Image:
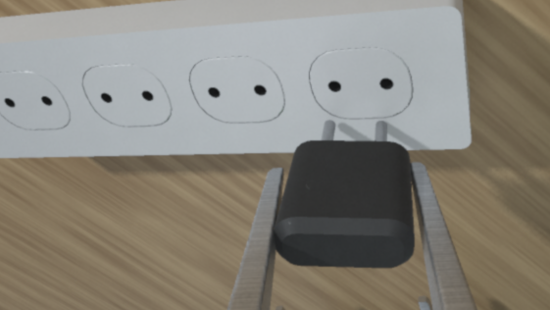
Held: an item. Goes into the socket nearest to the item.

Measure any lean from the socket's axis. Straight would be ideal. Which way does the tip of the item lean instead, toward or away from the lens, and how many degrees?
Away from the lens, 4°
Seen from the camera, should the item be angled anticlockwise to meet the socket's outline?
Yes
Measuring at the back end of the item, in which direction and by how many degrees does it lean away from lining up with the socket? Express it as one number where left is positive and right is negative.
-6°
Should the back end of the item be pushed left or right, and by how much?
Left, 6°
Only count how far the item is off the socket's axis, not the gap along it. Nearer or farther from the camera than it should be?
farther
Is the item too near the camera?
No
